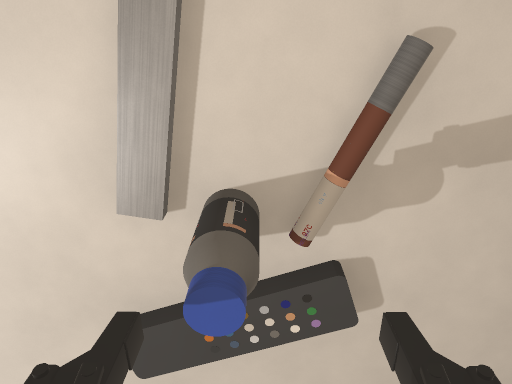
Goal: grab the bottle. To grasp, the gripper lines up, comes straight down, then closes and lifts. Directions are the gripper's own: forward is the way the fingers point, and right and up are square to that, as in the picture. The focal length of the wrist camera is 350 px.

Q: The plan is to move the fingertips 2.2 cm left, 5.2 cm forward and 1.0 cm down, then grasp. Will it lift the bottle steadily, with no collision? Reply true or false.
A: true

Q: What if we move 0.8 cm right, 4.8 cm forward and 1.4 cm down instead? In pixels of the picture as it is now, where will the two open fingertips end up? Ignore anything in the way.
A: (187, 278) and (362, 279)

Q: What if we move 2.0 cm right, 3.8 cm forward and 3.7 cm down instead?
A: (211, 326) and (387, 327)
